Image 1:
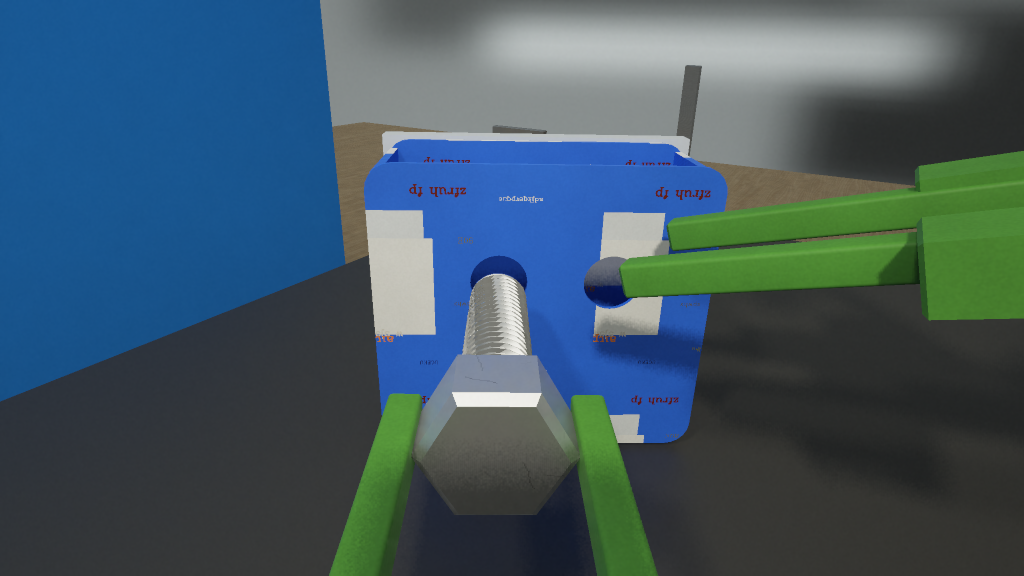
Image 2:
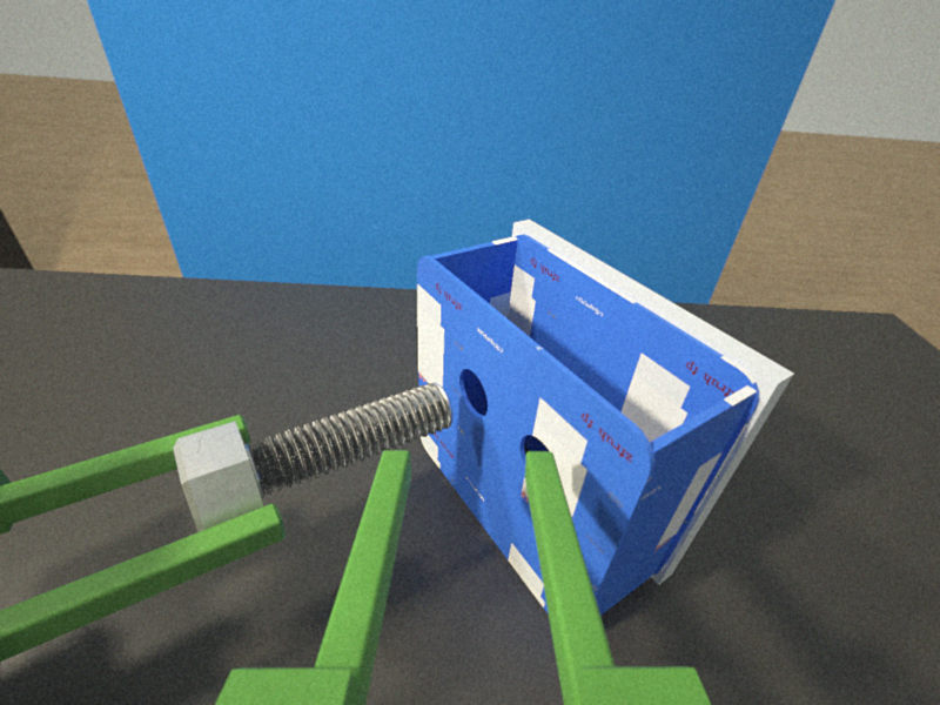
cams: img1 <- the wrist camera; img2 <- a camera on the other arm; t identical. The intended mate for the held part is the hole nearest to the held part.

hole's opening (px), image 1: [498, 282]
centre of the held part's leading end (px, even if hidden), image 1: [498, 298]
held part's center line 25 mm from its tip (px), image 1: [497, 329]
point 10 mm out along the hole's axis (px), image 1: [499, 293]
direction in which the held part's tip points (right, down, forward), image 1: [-0.02, -0.36, 0.93]
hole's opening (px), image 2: [473, 393]
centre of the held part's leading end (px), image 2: [441, 404]
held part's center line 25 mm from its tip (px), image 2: [383, 425]
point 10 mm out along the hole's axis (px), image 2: [452, 401]
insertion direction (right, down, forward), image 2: [0.82, -0.30, 0.48]
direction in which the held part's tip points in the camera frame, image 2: [0.83, -0.27, 0.48]
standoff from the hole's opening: 15 mm
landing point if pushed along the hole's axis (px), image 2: [472, 392]
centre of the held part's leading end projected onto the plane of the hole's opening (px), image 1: [497, 282]
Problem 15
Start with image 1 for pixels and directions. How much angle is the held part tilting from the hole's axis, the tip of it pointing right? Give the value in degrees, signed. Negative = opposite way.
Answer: 1
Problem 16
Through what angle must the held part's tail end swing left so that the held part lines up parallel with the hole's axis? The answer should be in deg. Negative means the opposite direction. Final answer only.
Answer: -1
